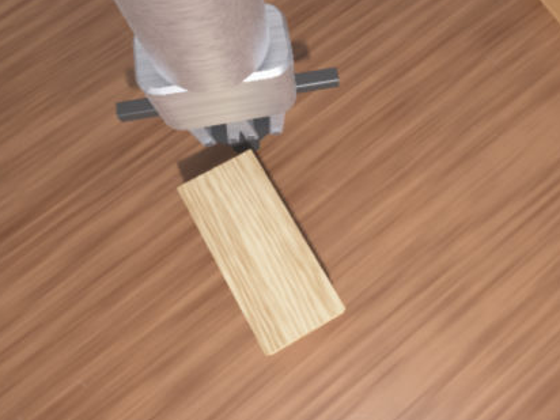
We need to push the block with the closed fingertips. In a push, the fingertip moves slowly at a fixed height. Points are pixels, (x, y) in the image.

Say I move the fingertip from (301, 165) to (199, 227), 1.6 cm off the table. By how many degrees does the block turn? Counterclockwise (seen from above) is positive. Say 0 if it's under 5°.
53
